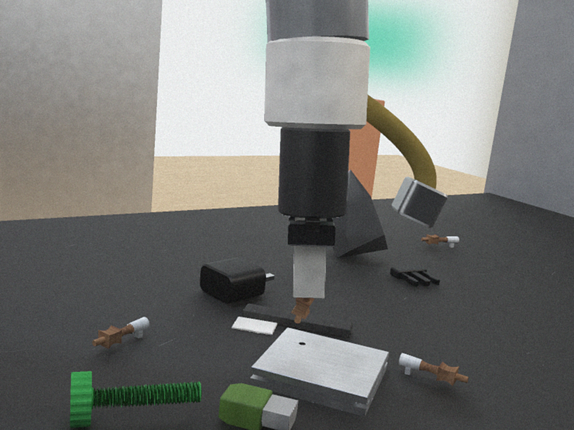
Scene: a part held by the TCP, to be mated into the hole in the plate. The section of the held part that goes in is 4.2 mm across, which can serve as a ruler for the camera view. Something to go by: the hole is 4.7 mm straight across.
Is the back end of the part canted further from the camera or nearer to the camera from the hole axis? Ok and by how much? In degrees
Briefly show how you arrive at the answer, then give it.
Tip at (297,321)
10 mm back along its center line: (301,309)
If it were straight, that would be at (298,307)
The difference has a component of 1.3 px nearer to the camera
At about 0.57 px/mm, that's 1.3 / 0.57 = 2.3 mm
Its back end leans asin(2.3 / 10) = 13° that way, so its tip points further from the camera
Answer: 13 degrees nearer

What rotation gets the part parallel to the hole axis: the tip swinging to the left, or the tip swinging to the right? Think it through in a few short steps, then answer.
Tip at (297,321)
10 mm back along its center line: (301,309)
If it were straight, that would be at (298,307)
The difference has a component of 2.8 px to the right
At about 1.5 px/mm, that's 2.8 / 1.5 = 1.9 mm
Its back end leans asin(1.9 / 10) = 11° that way, so its tip points to the left
Answer: Right

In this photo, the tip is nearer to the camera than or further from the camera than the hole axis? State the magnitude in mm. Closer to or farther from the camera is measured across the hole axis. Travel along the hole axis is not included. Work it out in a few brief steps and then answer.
Tip at (297,321), hole at (302,343)
Gap along the axis ≈ 17.6 mm
Pushed straight in, it lands at (294,345)
Its miss has a component of 2.6 px nearer to the camera
Scale that way ≈ 0.64 px/mm
Offset = 2.6 / 0.64 = 4.1 mm
Answer: 4.1 mm nearer

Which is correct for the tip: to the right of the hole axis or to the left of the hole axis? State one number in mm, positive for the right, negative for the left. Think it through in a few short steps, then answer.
Tip at (297,321), hole at (302,343)
Gap along the axis ≈ 17.6 mm
Pushed straight in, it lands at (294,345)
Its miss has a component of 7.5 px to the left
Scale that way ≈ 1.46 px/mm
Offset = 7.5 / 1.46 = 5.1 mm
Answer: -5.1
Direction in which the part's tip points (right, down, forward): [-0.27, 0.85, 0.46]
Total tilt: 17 degrees
